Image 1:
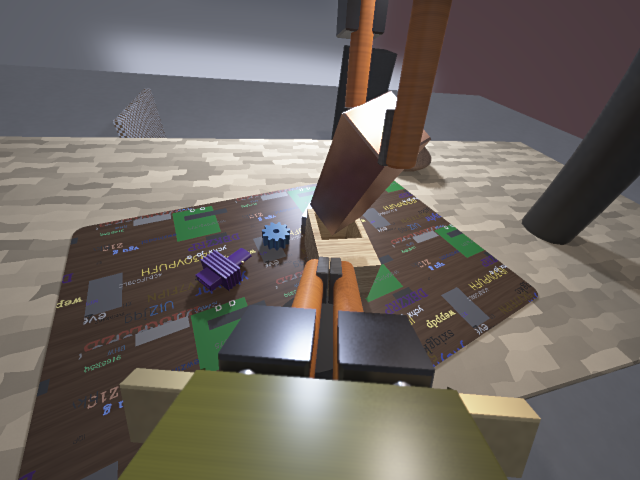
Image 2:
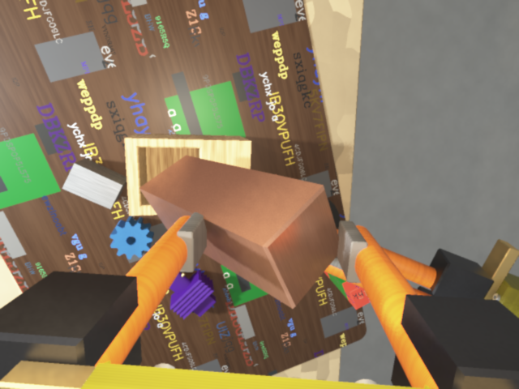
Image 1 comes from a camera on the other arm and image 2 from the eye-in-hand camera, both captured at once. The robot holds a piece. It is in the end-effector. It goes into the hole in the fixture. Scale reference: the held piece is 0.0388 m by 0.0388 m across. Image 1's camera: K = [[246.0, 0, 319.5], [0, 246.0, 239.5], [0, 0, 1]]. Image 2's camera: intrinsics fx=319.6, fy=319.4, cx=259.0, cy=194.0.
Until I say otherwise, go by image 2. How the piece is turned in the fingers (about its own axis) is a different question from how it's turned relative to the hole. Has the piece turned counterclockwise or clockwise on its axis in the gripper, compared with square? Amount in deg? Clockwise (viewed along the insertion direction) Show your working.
Across its tip, its midline runs from (155, 209) to (196, 178)
Square in the fingers, that would run from (151, 196) to (199, 190)
So it's rolled about 30° counterclockwise
Answer: 30° counterclockwise

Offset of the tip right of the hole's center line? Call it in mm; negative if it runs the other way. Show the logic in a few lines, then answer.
Tip at (176, 193), hole at (170, 177)
Gap along the axis ≈ 22.5 mm
Pushed straight in, it lands at (177, 186)
Its miss has a component of 6.4 px right
Scale that way ≈ 1.36 px/mm
Offset = 6.4 / 1.36 = 4.7 mm
Answer: 4.7

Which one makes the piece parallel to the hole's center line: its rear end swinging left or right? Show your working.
Tip at (176, 193)
50 mm back along its center line: (217, 210)
If it were straight, that would be at (173, 215)
The difference has a component of 43.6 px right
At about 1.81 px/mm, that's 43.6 / 1.81 = 24.1 mm
Its rear end leans asin(24.1 / 50) = 29° that way, so its tip points left
Answer: left

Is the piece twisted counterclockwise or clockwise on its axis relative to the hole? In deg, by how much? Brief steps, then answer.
Across its tip, its midline runs from (155, 209) to (196, 178)
Matched to the hole, that would run from (151, 196) to (199, 190)
So it's rolled about 30° counterclockwise
Answer: 30° counterclockwise

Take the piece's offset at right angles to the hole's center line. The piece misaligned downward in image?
Yes

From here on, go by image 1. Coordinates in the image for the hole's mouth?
(337, 224)

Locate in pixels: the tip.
(335, 211)

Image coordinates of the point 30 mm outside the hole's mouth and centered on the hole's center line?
(342, 202)

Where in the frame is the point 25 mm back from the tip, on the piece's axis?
(342, 200)

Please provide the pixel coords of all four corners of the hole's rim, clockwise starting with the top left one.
(314, 212), (351, 211), (362, 237), (321, 239)

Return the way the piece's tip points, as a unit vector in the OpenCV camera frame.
[-0.19, 0.30, 0.94]

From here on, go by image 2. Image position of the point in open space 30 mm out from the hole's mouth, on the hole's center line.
(168, 185)

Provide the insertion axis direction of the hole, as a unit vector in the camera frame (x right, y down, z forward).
[-0.21, -0.24, 0.95]

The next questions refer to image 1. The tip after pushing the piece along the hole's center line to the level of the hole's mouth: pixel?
(332, 227)
